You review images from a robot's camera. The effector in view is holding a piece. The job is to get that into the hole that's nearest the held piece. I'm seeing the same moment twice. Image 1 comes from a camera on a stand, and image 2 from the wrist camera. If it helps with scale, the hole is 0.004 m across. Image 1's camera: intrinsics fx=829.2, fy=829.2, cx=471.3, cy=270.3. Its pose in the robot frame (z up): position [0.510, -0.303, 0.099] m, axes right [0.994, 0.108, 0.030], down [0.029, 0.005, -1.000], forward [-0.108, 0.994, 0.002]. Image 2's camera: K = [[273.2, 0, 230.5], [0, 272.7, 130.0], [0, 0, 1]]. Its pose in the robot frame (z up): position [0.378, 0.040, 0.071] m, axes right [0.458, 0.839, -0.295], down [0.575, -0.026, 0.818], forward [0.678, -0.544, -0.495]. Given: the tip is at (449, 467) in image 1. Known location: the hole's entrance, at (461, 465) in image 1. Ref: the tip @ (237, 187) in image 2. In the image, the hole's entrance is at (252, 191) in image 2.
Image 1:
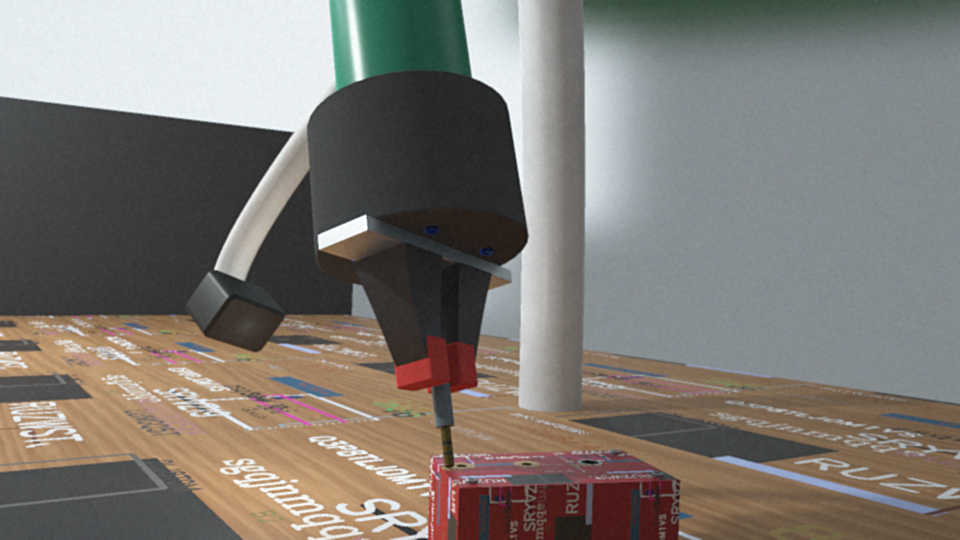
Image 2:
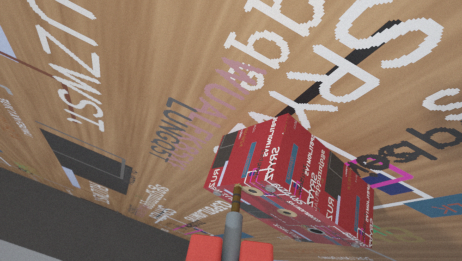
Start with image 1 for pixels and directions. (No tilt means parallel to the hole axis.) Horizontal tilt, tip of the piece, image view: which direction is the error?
Right

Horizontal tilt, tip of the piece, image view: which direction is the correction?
Left

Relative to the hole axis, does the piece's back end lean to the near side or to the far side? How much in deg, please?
far side, 19°

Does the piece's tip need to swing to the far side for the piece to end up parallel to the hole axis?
yes

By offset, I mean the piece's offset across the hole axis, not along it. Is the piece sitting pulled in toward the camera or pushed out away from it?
Pulled in toward the camera, 5.2 mm.

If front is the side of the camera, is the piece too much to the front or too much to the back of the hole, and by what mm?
Too much to the front, 5.2 mm.

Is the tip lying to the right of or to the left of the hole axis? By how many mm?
left, 4.1 mm

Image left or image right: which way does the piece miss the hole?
Image left
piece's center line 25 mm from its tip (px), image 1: (441, 395)
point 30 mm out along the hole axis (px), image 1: (464, 379)
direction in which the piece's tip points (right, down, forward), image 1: [0.12, 0.94, -0.32]
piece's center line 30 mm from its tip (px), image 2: (230, 256)
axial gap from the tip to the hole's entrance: 0.6 mm
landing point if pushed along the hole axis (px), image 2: (238, 186)
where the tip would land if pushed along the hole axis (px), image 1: (449, 469)
